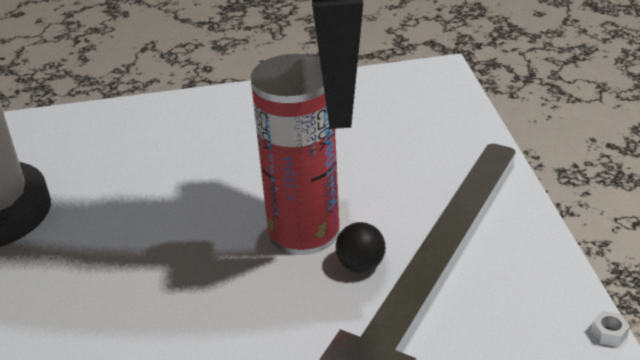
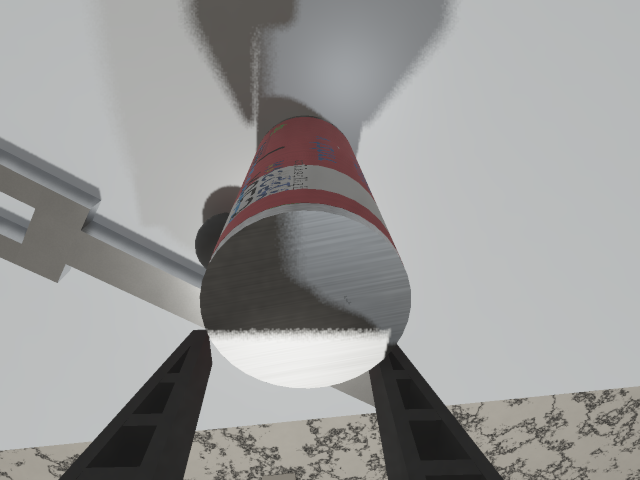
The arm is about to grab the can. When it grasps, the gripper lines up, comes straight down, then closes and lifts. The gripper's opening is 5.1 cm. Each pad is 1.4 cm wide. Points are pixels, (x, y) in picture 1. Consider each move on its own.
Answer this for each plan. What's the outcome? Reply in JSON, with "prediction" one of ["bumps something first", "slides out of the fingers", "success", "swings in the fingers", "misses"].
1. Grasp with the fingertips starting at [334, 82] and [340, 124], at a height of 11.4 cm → {"prediction": "slides out of the fingers"}
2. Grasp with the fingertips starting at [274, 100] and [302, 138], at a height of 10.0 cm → {"prediction": "bumps something first"}
